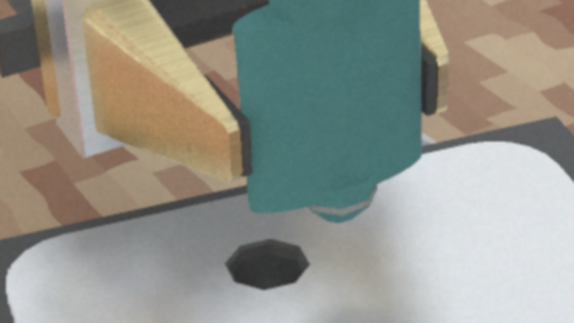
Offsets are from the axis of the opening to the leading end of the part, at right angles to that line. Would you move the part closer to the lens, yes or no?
No
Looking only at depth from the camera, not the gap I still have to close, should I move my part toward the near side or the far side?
Toward the far side.
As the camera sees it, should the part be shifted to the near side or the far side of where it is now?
the far side
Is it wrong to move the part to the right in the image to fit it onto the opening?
Yes
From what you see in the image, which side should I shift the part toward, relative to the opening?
The left
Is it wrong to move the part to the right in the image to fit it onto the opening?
Yes
